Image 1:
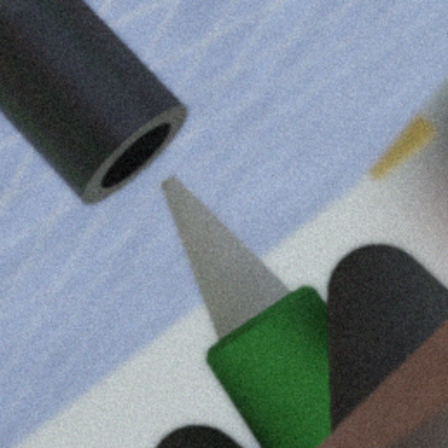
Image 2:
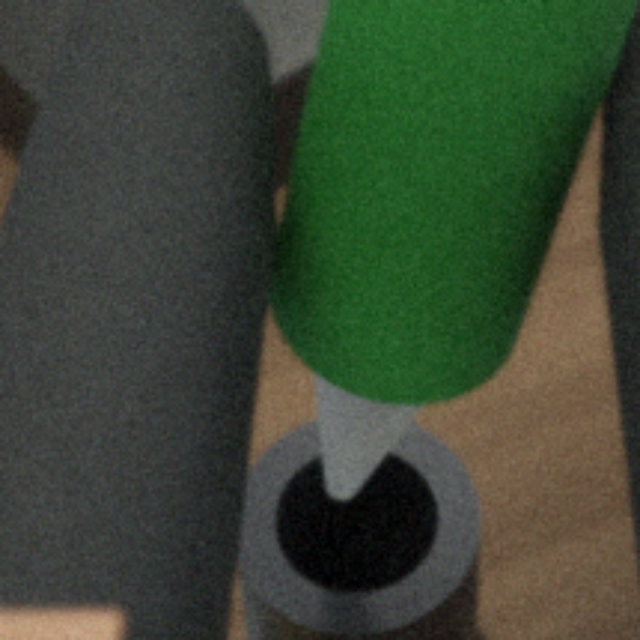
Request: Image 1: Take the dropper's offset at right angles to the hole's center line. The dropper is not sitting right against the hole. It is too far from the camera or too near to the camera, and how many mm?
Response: Too near to the camera, by 0.6 mm.
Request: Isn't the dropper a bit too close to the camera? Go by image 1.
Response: Yes
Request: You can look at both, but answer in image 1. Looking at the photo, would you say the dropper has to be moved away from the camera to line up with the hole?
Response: Yes
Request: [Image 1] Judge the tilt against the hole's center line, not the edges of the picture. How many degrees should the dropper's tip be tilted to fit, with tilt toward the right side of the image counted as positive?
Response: -10°
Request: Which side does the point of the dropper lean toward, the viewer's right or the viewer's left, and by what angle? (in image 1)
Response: The viewer's right, 10°
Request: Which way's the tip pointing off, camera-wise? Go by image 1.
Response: Toward the camera.
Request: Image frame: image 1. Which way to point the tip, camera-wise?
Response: Away from the camera.
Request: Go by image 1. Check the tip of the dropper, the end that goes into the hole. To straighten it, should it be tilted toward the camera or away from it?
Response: Away from it
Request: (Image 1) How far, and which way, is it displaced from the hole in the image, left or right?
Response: 0.7 mm right
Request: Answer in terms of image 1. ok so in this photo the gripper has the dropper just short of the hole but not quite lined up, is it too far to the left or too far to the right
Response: too far to the right
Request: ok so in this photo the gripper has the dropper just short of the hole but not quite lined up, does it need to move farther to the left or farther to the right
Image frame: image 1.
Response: farther to the left
